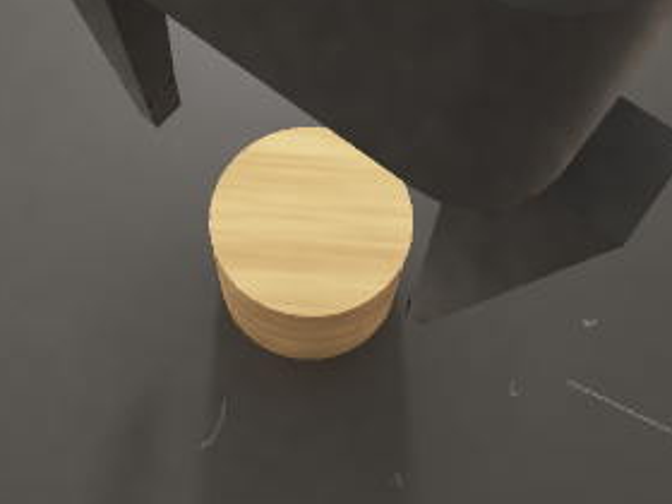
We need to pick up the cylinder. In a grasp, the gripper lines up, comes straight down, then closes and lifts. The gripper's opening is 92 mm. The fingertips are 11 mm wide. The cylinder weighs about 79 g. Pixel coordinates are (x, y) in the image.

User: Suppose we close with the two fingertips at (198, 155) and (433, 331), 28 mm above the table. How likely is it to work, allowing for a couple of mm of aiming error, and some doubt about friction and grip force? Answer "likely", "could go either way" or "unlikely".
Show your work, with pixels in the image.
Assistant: Way in: clear.
The fingers overlap it by 21 mm from their tips.
Width at the pads: 58 mm
Once gripped, the pads press on it head-on.
Weight: about 79 g
Center of mass: (309, 246), 1 mm horizontally from the middle of where it's gripped
The pads can hold that.
Answer: likely
